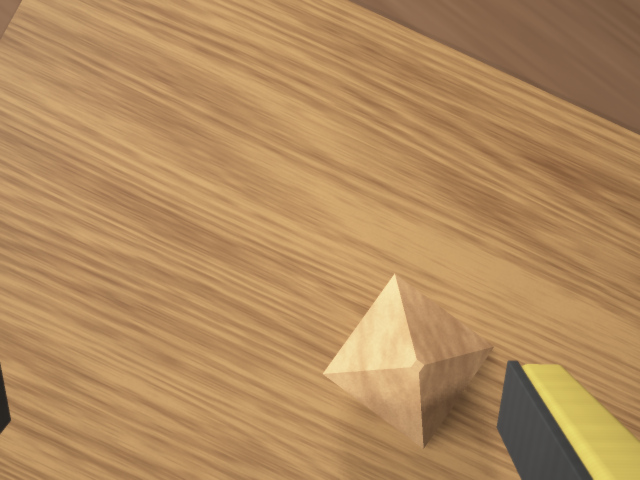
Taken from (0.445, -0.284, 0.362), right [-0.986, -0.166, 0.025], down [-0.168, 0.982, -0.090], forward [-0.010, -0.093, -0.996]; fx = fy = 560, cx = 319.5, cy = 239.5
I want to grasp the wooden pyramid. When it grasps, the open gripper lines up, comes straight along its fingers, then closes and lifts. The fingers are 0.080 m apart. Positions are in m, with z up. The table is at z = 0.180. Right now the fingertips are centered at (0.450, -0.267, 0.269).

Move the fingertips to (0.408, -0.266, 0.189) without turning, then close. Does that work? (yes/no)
no
